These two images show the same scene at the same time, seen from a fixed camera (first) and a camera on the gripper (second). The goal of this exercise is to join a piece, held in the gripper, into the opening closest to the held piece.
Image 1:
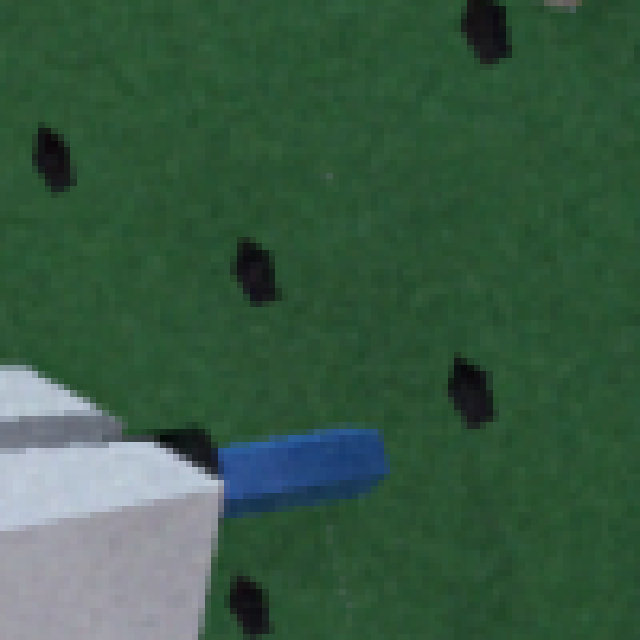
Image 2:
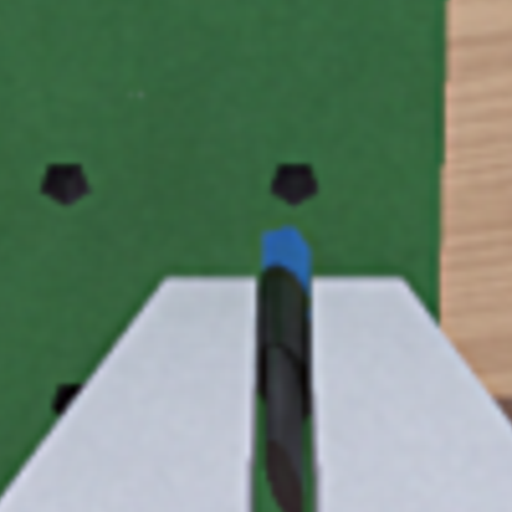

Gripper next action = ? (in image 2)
Tilt the piece's rear end 11° further from the camera, pivoting on its tip. Roll it 17° clockwise, as seen from its rear end. Move the piece 0.8 mm to the right and 2.0 mm nearer to the camera. Then slide it straight in.
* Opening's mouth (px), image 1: (471, 393)
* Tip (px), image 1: (367, 458)
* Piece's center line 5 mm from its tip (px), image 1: (295, 470)
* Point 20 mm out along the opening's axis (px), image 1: (174, 507)
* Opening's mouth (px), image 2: (294, 184)
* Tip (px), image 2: (284, 247)
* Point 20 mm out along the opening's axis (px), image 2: (295, 321)
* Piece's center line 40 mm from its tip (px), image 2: (284, 473)
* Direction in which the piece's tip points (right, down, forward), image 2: [0.00, -0.26, 0.97]
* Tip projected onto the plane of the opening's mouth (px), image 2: (283, 206)
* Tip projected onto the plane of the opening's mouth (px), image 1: (459, 422)
